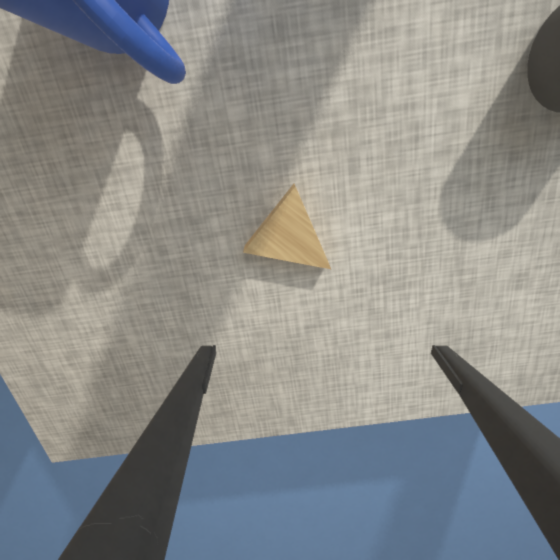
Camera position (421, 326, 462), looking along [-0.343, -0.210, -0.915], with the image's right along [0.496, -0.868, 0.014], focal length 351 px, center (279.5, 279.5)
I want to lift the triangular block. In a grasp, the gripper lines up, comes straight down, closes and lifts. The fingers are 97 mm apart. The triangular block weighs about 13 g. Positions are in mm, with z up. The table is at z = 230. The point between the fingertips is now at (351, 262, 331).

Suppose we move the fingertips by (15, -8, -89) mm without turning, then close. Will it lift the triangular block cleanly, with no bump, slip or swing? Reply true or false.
false

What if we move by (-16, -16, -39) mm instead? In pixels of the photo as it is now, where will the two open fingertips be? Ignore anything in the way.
(238, 340) and (406, 340)

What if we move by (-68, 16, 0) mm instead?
(129, 435) and (321, 434)

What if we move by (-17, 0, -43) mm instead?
(214, 327) and (382, 327)

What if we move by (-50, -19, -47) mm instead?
(219, 375) and (372, 375)
